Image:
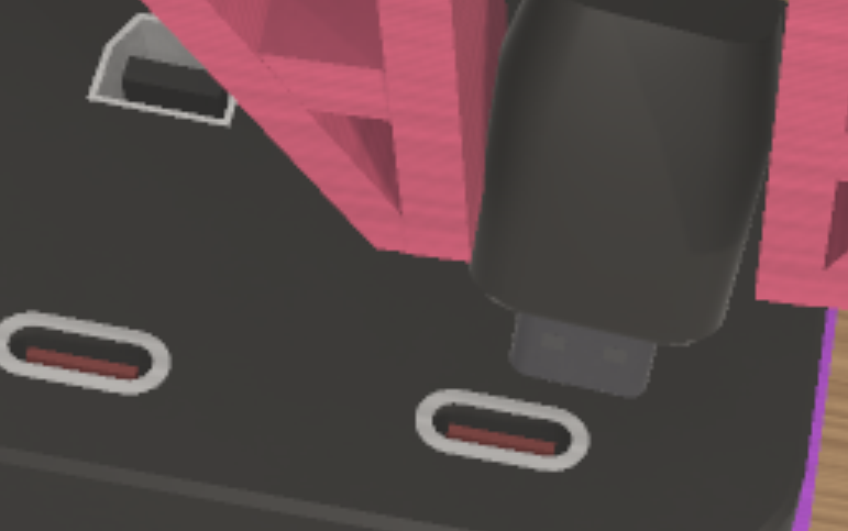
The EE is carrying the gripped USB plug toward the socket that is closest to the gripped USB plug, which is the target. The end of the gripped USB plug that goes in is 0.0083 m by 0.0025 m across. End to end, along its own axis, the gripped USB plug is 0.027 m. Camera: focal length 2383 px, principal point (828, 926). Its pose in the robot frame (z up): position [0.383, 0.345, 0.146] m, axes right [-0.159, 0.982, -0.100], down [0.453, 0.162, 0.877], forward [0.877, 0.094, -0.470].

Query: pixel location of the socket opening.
(502, 430)
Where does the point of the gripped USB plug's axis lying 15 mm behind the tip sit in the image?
(620, 177)
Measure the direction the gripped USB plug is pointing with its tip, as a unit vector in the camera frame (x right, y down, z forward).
[-0.24, 0.53, 0.81]
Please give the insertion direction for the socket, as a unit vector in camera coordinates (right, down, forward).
[-0.16, 0.45, 0.88]
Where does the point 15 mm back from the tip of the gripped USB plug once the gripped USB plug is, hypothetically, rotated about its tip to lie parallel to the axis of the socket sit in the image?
(596, 193)
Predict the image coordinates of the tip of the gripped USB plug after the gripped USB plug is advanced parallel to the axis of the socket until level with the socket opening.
(570, 442)
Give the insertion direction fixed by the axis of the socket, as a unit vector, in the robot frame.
[1.00, 0.00, 0.00]
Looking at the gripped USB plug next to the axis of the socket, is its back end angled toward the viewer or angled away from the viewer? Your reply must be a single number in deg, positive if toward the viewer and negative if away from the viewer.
-6
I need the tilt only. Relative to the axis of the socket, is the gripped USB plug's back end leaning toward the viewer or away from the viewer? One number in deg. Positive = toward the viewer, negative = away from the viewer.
-6
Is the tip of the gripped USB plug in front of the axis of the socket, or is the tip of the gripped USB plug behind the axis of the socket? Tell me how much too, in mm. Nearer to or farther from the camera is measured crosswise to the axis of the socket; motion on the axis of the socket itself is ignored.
0.4 mm in front
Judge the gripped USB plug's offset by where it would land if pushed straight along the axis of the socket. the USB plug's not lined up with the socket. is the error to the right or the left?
to the right
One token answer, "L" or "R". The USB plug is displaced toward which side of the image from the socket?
R
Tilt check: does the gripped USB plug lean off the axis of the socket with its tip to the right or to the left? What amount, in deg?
5 degrees left
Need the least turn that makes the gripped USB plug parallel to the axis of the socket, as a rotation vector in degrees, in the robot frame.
[0, 6, 4]
